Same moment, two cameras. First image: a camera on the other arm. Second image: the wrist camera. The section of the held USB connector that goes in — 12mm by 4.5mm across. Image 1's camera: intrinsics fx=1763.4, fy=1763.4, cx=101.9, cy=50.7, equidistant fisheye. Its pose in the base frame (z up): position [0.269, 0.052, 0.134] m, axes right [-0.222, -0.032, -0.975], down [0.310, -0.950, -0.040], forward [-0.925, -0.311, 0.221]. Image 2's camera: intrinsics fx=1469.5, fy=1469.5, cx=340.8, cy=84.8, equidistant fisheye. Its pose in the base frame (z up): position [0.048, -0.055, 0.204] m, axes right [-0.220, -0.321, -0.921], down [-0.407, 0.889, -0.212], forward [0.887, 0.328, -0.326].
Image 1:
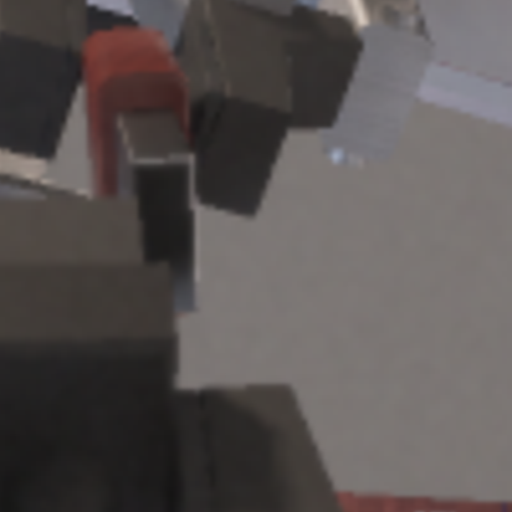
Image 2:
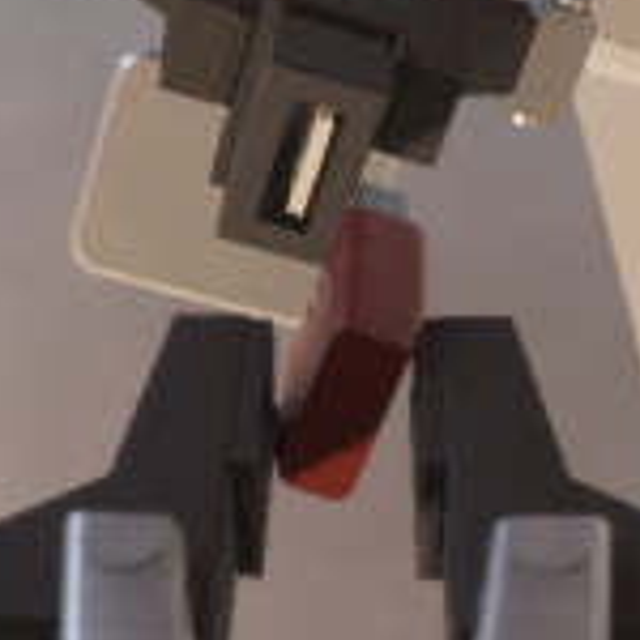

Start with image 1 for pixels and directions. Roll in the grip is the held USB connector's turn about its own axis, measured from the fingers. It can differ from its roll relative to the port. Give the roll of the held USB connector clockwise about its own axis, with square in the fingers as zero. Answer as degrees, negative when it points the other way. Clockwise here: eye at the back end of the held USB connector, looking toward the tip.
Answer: +19.9
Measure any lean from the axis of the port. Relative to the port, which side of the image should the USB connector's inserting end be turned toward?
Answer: Left
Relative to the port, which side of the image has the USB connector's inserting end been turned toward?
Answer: Right
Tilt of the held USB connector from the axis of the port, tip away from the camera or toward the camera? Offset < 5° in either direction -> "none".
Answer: none
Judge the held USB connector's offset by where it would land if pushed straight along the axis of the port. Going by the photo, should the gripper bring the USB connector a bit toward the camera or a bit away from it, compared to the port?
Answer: A bit away from the camera, 4.9 mm.
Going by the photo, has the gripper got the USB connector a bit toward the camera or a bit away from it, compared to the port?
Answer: A bit toward the camera, 4.9 mm.
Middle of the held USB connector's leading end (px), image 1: (166, 239)
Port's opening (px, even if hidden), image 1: (60, 312)
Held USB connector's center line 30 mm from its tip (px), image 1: (123, 110)
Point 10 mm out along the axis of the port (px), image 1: (61, 250)
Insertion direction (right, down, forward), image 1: [0.02, 0.34, -0.94]
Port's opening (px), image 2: (300, 168)
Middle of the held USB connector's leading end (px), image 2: (363, 245)
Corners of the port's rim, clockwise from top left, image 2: (293, 98), (347, 114), (306, 235), (254, 220)
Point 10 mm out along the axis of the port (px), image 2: (295, 219)
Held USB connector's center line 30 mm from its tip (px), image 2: (342, 409)
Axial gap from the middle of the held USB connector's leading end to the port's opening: 0.9 mm
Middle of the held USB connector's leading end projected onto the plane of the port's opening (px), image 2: (363, 240)
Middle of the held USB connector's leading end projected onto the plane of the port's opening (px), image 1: (166, 245)
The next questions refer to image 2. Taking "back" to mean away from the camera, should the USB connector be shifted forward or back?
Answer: forward
